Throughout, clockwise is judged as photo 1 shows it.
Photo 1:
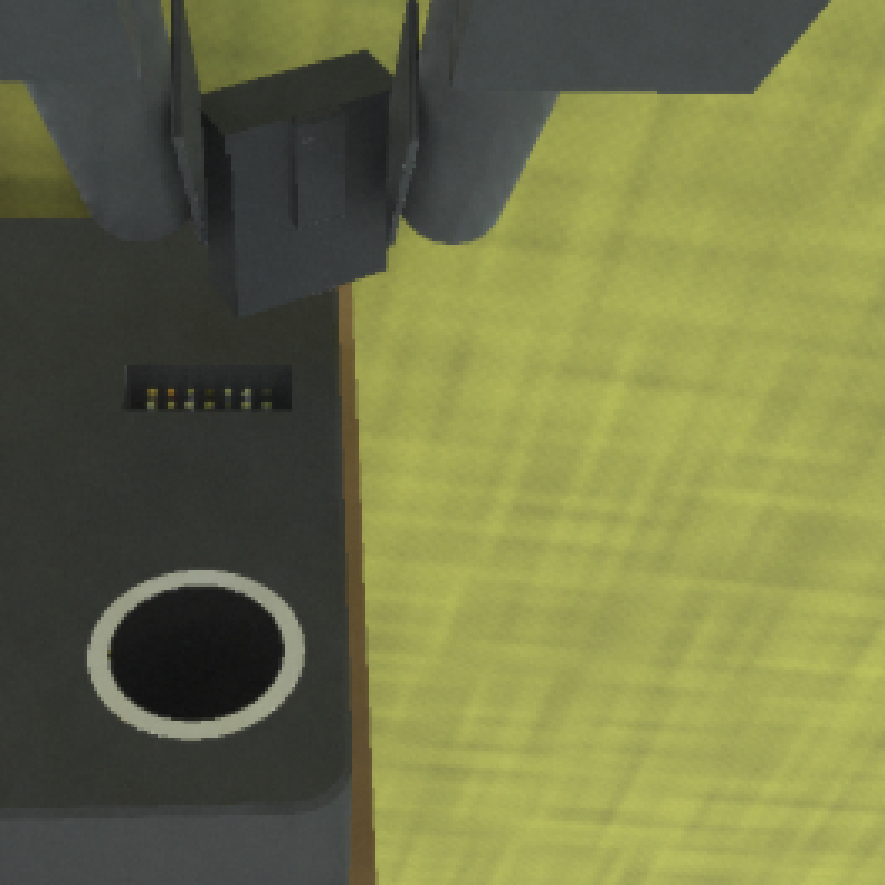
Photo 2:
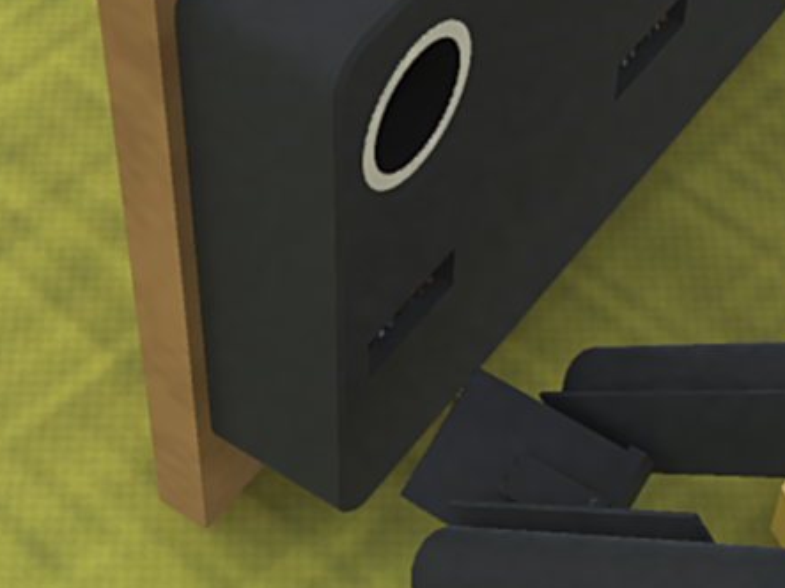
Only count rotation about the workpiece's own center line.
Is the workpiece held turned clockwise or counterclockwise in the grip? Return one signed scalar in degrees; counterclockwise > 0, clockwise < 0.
27

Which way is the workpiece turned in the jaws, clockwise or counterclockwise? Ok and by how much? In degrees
27 degrees counterclockwise
